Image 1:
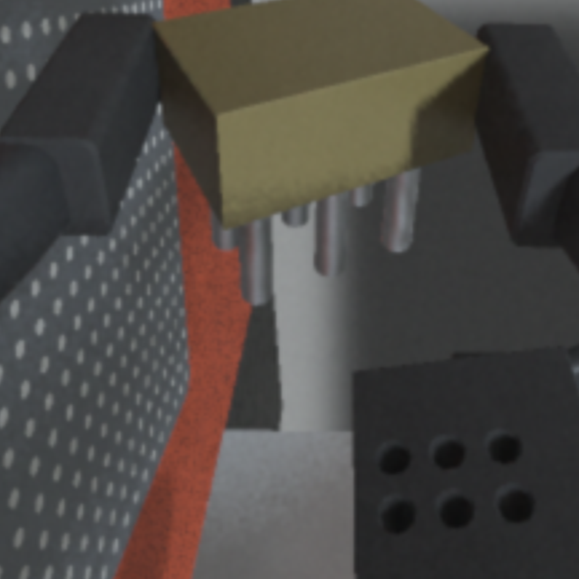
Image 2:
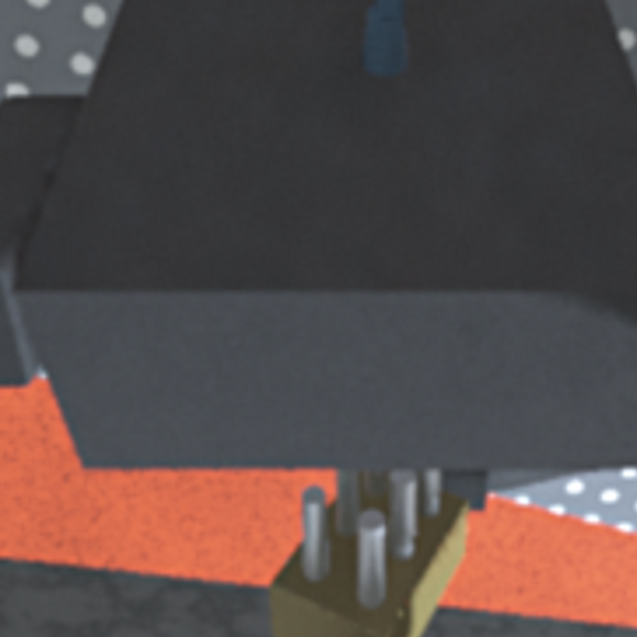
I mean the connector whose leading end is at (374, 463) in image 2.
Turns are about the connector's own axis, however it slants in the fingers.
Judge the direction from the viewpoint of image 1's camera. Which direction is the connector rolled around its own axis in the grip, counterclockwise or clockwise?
counterclockwise
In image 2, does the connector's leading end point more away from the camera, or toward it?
toward
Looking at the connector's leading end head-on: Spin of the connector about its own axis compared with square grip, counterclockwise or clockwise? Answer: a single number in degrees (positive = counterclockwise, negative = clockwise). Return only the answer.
-28
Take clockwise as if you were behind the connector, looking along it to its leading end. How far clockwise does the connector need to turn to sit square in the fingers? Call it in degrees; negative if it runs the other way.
28
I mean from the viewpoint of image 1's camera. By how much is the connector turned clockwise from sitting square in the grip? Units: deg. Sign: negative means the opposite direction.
-28
